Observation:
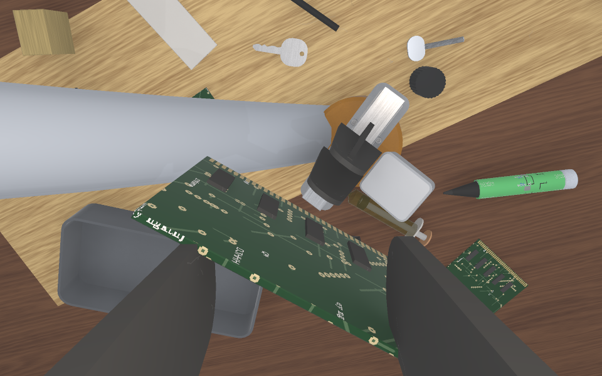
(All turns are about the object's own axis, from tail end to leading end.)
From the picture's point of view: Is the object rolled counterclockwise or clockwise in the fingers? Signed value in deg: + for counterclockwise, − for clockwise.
-30.1
